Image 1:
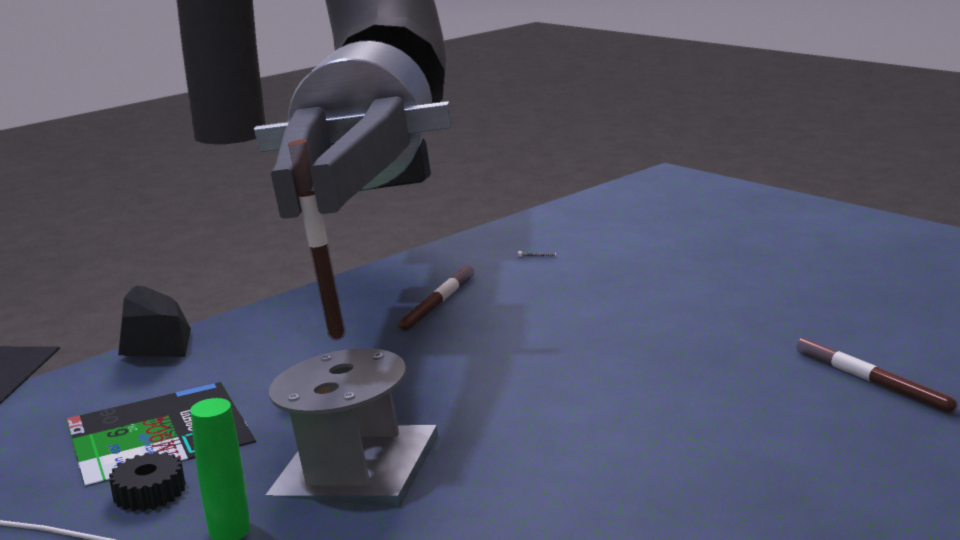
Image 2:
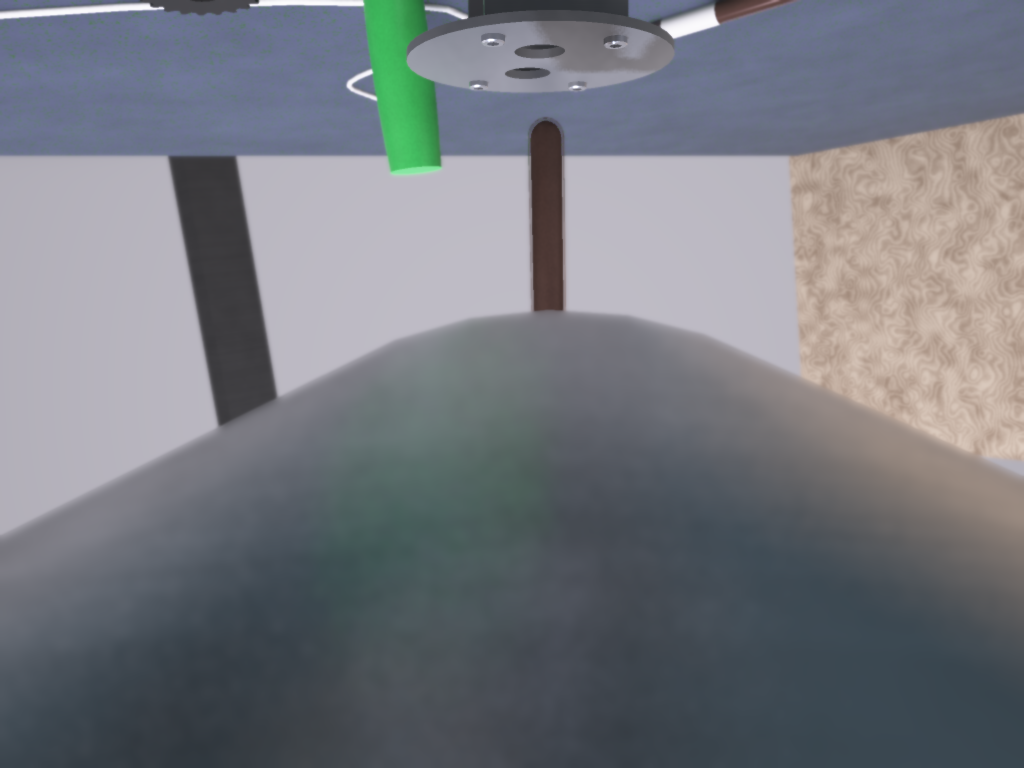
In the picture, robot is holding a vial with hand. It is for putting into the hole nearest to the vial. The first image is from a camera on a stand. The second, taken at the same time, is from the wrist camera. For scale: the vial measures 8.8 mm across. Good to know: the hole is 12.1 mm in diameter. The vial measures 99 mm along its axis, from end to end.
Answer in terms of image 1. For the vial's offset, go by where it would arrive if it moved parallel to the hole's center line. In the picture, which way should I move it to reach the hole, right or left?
left
